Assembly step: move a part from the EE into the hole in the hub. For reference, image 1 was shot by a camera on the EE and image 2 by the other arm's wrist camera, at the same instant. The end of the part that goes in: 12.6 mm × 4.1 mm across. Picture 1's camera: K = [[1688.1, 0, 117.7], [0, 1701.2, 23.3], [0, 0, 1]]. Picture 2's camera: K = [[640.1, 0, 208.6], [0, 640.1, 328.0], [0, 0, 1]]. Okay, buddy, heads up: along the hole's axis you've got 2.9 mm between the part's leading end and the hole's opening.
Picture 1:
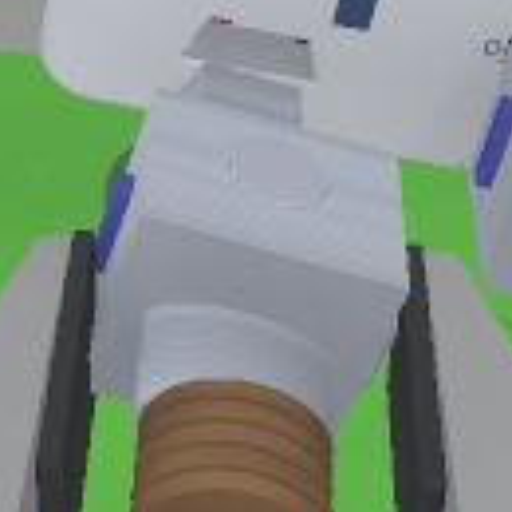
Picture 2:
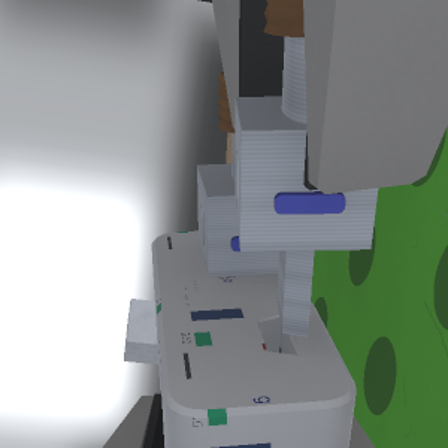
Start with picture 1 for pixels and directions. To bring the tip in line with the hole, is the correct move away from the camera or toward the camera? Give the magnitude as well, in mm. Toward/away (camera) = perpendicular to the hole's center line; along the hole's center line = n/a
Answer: toward, 2.3 mm

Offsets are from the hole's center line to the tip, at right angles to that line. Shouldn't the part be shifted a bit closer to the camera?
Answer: Yes

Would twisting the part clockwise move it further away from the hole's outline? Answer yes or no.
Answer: Yes
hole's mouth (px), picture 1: x=253, y=52
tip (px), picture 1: x=247, y=89
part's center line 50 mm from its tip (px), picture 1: x=233, y=489
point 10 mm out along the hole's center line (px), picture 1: x=252, y=112
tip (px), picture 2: x=291, y=319
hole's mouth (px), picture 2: x=276, y=334
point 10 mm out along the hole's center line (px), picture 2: x=279, y=283
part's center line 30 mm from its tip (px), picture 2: x=301, y=144
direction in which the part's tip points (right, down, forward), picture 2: [0.02, 0.86, 0.52]
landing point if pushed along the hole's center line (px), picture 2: x=290, y=333
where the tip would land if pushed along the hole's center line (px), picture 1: x=247, y=72

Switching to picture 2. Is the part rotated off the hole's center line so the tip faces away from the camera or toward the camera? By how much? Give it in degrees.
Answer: 0°
